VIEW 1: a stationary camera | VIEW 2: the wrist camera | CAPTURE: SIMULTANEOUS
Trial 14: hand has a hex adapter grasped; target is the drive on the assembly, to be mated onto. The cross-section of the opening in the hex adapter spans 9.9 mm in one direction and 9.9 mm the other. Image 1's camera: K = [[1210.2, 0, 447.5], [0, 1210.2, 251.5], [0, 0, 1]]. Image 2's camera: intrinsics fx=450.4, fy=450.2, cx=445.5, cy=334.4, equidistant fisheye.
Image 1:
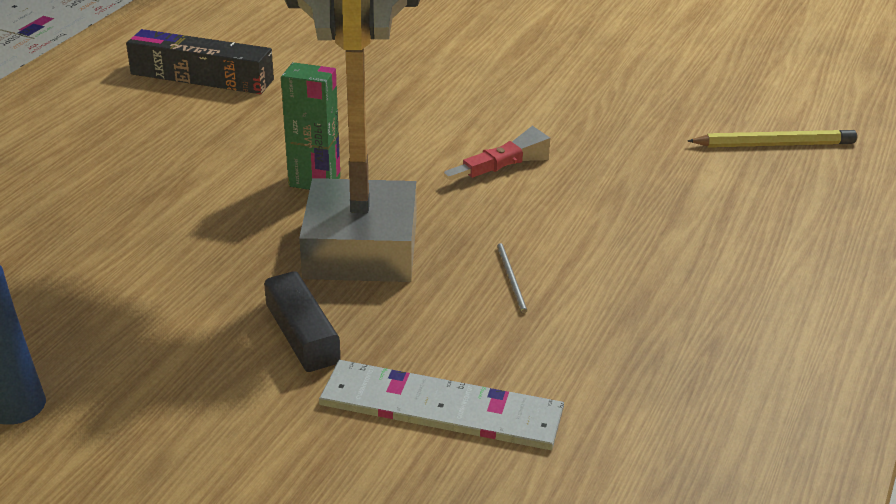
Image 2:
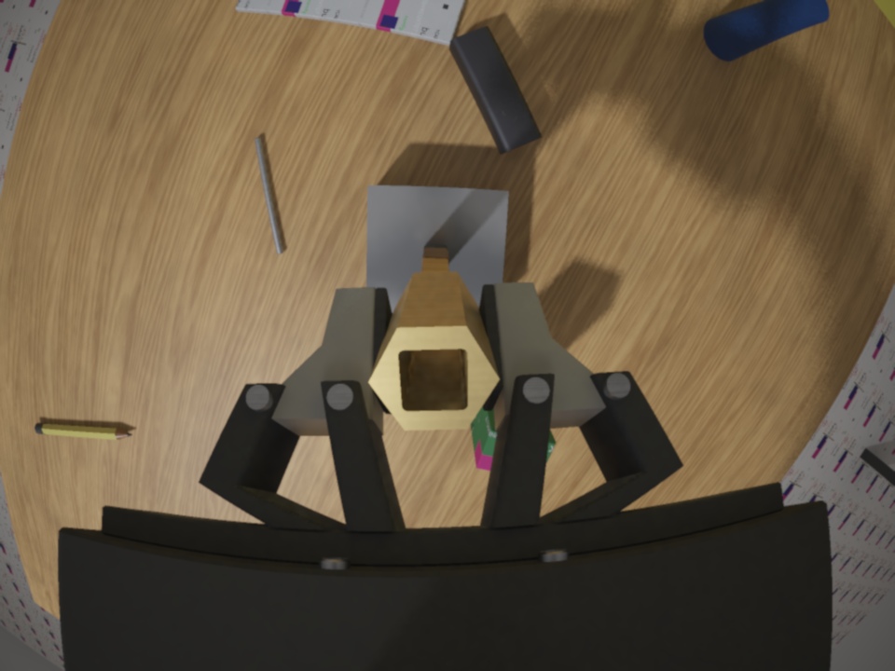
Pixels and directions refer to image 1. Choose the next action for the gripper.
Twist the hex adapter 4.0° clockwise, as seen from its back end. Shift the hex adapter 1 mm right and 5 mm to the far side. Then push it straight on.
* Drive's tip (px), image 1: [354, 48]
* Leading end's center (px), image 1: [352, 43]
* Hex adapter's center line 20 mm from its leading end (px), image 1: [352, 9]
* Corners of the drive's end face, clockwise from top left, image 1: [346, 44], [364, 44], [362, 52], [345, 52]
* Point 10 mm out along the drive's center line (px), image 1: [354, 31]
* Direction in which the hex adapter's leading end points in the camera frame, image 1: [-0.03, 0.82, 0.58]
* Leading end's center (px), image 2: [436, 308]
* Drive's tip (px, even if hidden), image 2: [434, 324]
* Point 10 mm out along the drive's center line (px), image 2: [434, 337]
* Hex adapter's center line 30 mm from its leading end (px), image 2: [434, 359]
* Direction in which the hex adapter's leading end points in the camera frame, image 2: [-0.01, -0.33, 0.94]
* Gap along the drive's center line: 6 mm
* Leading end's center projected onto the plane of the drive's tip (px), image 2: [436, 301]
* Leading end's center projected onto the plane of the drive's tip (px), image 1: [353, 52]
